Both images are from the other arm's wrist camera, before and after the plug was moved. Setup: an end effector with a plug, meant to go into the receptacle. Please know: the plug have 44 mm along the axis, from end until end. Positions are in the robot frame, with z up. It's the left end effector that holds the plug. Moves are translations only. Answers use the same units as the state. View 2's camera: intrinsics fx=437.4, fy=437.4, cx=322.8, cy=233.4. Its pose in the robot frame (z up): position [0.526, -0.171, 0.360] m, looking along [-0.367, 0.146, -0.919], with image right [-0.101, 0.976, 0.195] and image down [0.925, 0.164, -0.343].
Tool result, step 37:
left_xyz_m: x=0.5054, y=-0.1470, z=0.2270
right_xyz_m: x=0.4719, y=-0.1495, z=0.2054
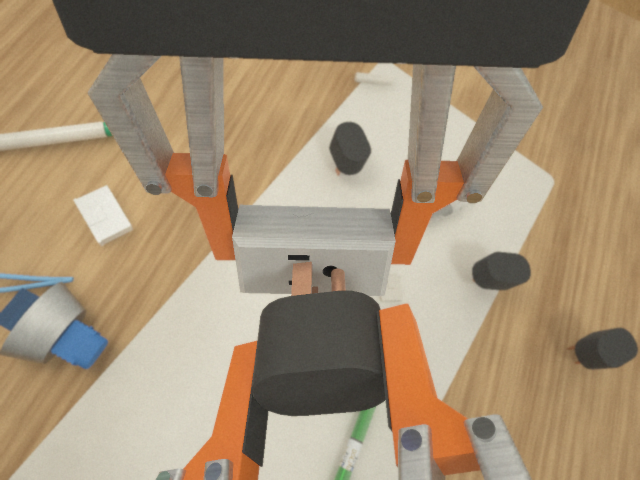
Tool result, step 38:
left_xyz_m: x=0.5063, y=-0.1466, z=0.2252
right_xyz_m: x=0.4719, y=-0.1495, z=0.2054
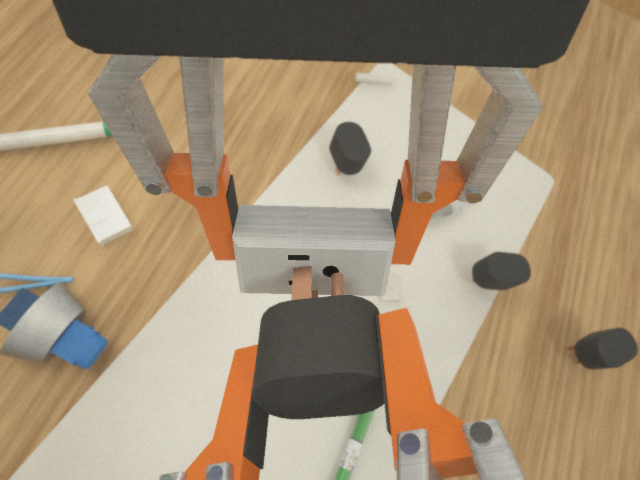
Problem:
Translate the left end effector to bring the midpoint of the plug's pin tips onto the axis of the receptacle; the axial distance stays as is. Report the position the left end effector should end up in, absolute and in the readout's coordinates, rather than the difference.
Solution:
x=0.5055, y=-0.1495, z=0.2267
